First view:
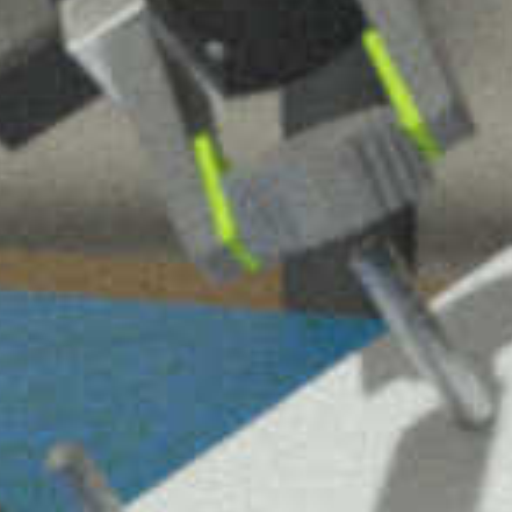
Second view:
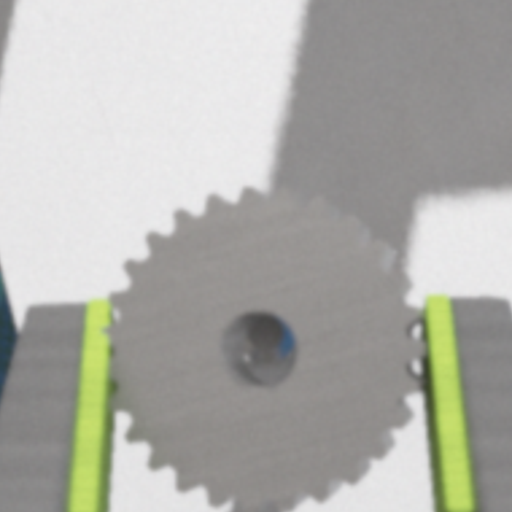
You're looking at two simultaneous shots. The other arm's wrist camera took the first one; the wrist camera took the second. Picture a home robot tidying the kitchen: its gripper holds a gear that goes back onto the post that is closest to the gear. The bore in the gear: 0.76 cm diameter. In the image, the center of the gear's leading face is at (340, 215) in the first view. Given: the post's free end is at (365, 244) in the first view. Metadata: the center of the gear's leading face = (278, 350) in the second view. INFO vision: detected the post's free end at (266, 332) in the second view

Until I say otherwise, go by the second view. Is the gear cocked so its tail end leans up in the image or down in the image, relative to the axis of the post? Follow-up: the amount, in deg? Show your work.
Leading end at (278, 350)
10 mm back along its center line: (262, 350)
If it were straight, that would be at (279, 346)
The difference has a component of 4.1 px down in the image
At about 10.24 px/mm, that's 4.1 / 10.24 = 0.4 mm
Its tail end leans asin(0.4 / 10) = 2° that way, so its leading end points up in the image
Answer: down, 2 degrees
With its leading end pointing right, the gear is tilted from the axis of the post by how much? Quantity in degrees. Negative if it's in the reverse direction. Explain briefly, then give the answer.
Leading end at (278, 350)
10 mm back along its center line: (262, 350)
If it were straight, that would be at (279, 346)
The difference has a component of 17.1 px left
At about 10.25 px/mm, that's 17.1 / 10.25 = 1.7 mm
Its tail end leans asin(1.7 / 10) = 10° that way, so its leading end points right
Answer: 10
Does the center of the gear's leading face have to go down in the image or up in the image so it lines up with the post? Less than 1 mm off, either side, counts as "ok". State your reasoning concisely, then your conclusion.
Leading end at (278, 350), post at (266, 332)
Gap along the axis ≈ 5.4 mm
Pushed straight on, it lands at (278, 351)
Its miss has a component of 19.1 px down in the image
Scale that way ≈ 9.11 px/mm
Offset = 19.1 / 9.11 = 2.1 mm
Answer: up
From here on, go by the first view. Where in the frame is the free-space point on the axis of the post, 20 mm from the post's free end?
(297, 135)
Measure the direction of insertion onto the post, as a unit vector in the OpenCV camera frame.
[0.54, 0.84, 0.03]
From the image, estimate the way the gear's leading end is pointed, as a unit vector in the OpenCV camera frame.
[0.38, 0.92, 0.02]
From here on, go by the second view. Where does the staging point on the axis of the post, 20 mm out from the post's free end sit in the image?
(265, 322)
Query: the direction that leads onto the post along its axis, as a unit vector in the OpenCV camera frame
[0.00, 0.02, 1.00]
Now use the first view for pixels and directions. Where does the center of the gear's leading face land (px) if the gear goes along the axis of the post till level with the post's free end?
(358, 245)
